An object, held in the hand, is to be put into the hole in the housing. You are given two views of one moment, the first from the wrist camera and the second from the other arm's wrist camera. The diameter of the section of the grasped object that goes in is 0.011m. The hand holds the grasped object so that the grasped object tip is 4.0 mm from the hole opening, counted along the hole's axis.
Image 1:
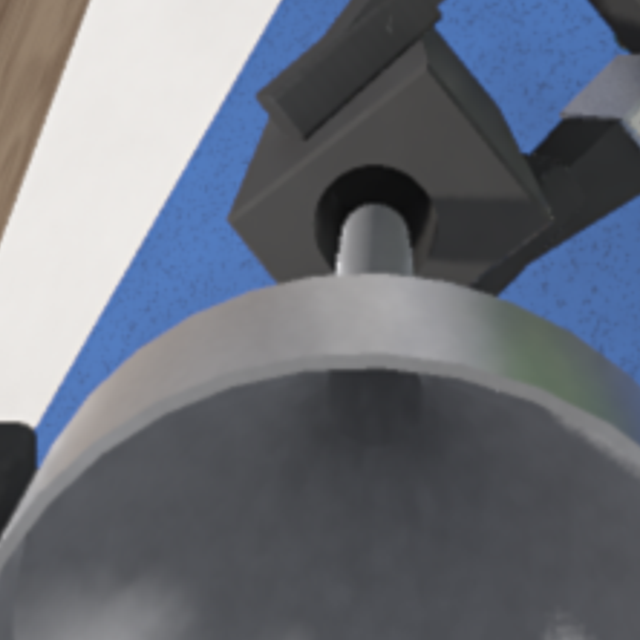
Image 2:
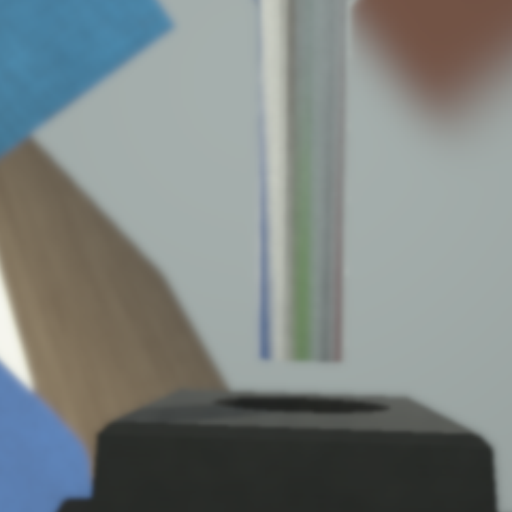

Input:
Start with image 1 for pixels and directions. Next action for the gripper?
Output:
It's lined up and straight, so guide it straight in.
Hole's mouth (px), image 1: (375, 226)
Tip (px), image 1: (375, 237)
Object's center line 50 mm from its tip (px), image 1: (374, 471)
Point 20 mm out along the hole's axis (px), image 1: (375, 290)
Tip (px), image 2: (301, 360)
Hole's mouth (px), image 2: (301, 404)
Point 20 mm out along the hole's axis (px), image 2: (302, 199)
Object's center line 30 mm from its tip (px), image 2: (303, 76)
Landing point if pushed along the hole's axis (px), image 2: (301, 404)
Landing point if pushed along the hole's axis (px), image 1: (375, 226)
